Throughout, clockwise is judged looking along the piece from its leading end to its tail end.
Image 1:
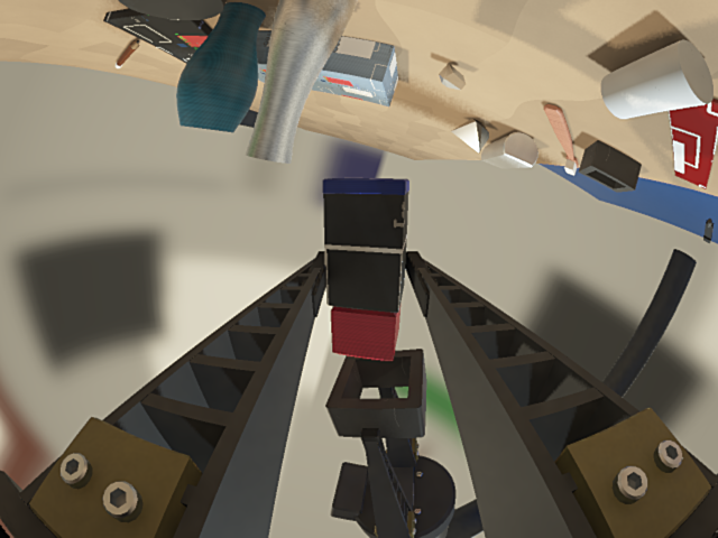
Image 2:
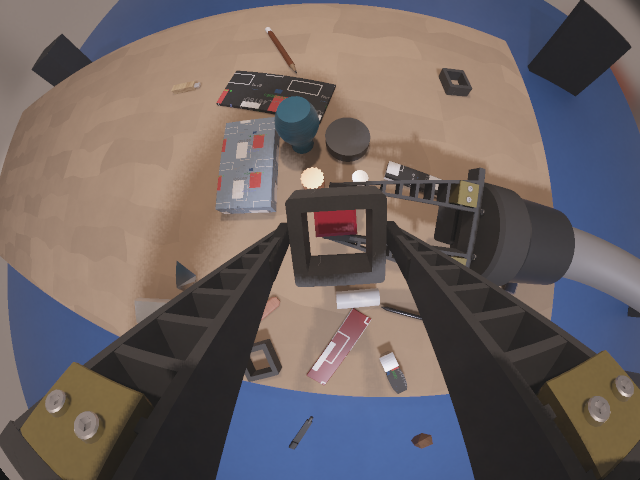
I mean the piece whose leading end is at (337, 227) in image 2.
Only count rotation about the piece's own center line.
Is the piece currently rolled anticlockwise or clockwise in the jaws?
Clockwise
